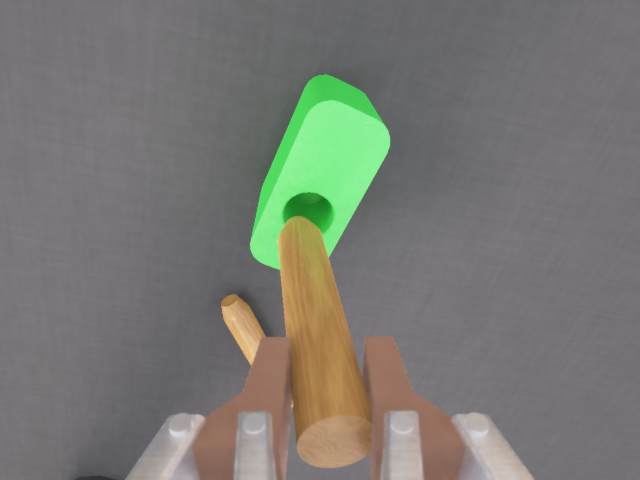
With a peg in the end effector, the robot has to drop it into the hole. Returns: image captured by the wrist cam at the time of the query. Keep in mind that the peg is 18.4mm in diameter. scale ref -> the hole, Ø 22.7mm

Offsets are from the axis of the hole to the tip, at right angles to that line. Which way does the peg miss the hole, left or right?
left
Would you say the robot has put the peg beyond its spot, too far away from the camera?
Yes
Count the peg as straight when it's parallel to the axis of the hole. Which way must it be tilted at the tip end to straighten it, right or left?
right
